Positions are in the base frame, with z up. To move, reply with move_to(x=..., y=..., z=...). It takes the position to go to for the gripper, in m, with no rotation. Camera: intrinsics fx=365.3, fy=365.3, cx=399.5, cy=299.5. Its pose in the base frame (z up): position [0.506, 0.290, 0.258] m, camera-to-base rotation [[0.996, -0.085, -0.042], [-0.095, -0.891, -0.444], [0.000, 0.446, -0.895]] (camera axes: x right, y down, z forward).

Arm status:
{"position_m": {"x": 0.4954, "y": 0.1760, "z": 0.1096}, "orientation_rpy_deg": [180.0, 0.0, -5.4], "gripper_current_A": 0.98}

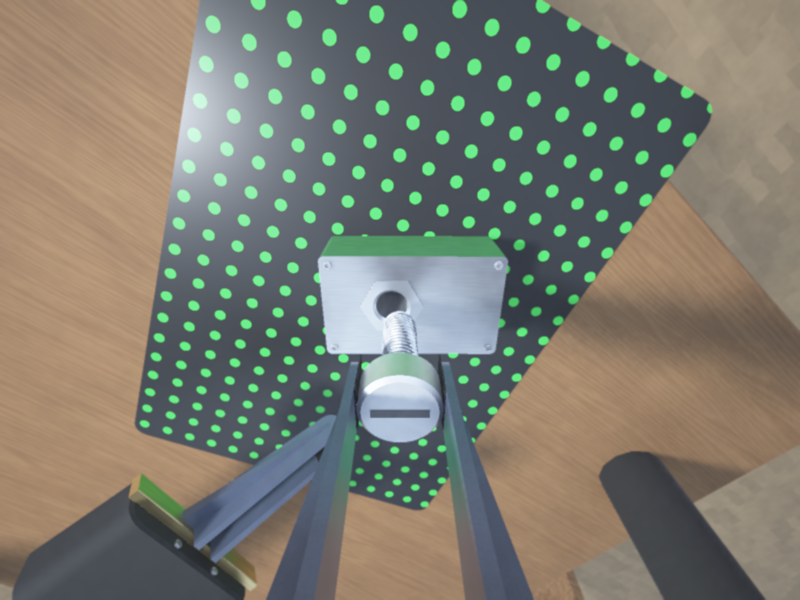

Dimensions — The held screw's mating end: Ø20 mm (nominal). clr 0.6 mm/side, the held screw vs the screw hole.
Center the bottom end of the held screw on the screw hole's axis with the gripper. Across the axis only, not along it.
move_to(x=0.4904, y=0.1796, z=0.1096)
